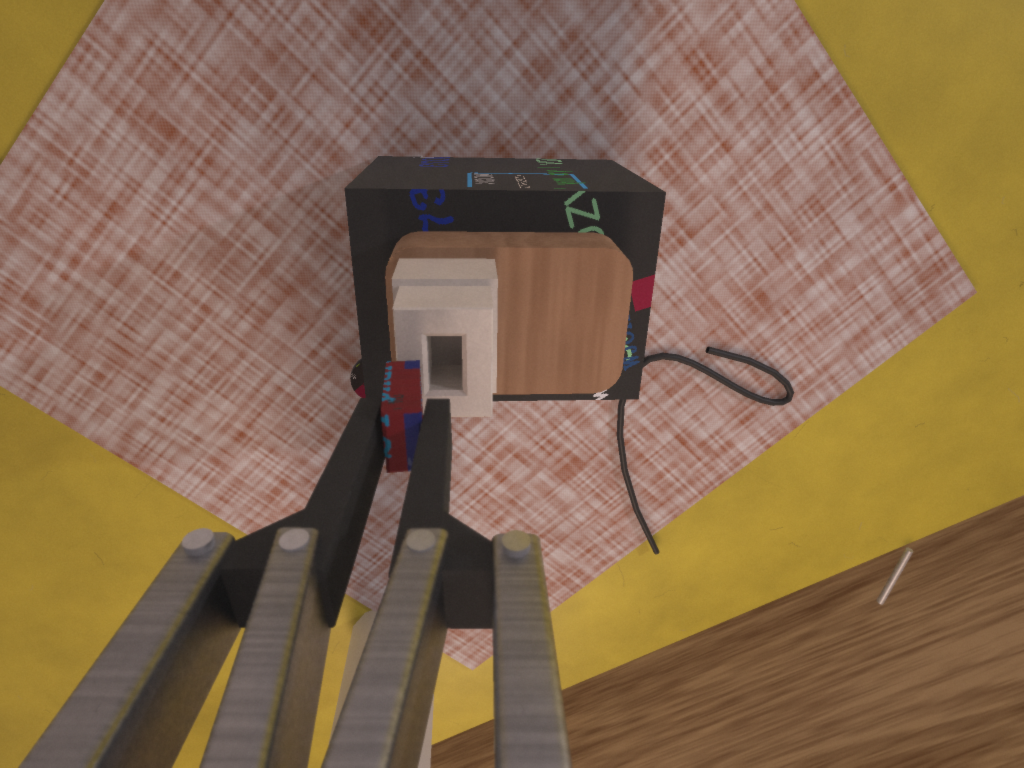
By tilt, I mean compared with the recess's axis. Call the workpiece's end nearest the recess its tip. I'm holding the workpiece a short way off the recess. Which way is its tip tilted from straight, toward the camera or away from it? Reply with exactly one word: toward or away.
away
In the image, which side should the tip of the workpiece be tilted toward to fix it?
Right
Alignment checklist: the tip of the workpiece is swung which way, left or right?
left
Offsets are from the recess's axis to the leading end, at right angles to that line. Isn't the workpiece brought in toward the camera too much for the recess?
No
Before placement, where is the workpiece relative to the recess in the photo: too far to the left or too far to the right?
It's too far to the left.
